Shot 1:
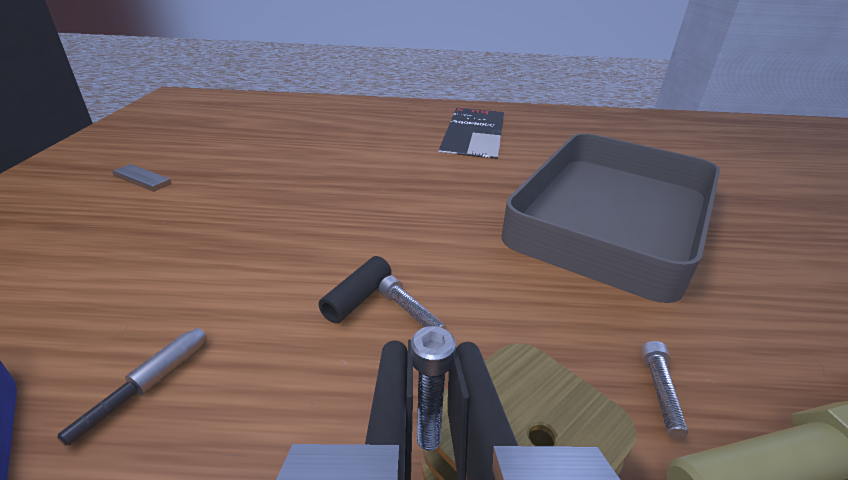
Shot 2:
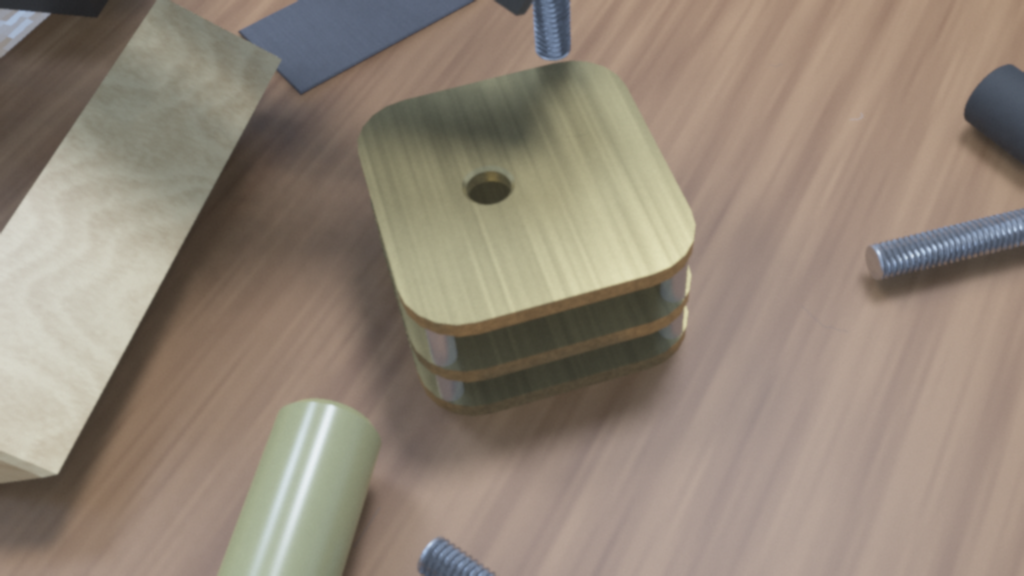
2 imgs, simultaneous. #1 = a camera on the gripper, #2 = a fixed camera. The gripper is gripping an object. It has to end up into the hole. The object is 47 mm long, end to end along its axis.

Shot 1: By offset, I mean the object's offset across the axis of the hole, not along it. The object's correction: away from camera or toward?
Away from the camera.

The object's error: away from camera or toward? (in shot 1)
Toward the camera.

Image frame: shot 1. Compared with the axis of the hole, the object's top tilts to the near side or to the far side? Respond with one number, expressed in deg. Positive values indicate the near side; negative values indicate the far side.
0

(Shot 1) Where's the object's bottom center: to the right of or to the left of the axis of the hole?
left
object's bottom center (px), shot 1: [428, 440]
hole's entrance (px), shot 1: [542, 435]
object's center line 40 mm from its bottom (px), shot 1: [432, 357]
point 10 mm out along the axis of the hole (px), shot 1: [548, 417]
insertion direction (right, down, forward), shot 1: [-0.03, 0.83, 0.56]
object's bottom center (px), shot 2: [553, 49]
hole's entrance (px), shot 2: [488, 185]
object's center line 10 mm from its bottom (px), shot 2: [551, 12]
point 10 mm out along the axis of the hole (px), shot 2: [483, 149]
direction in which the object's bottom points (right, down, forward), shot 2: [0.05, 0.62, 0.79]
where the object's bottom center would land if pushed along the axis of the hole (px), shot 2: [553, 56]
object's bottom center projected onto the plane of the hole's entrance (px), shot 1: [428, 443]
